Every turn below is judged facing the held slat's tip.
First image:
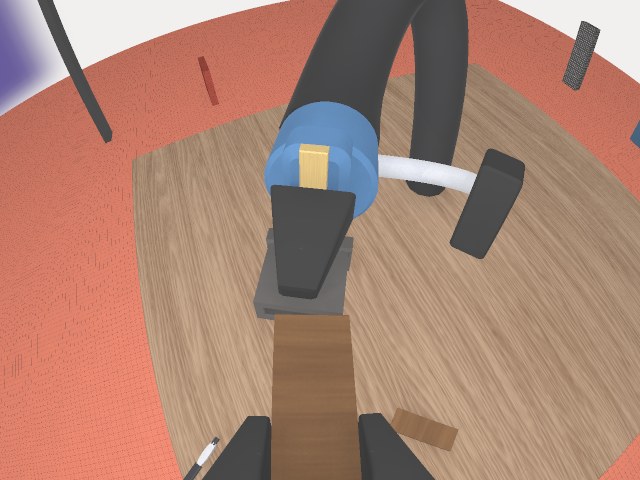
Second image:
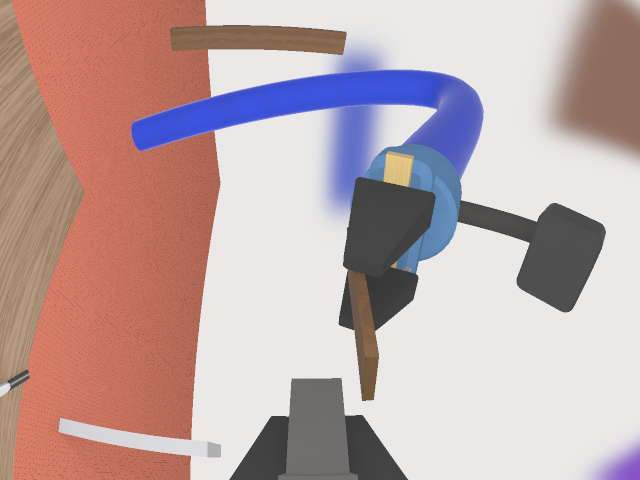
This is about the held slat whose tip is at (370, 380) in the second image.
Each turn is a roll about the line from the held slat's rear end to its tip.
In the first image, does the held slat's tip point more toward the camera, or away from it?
Away

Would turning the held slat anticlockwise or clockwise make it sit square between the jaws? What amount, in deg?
4° clockwise

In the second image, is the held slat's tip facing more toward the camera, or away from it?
Toward

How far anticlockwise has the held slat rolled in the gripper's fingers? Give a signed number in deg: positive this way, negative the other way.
+4
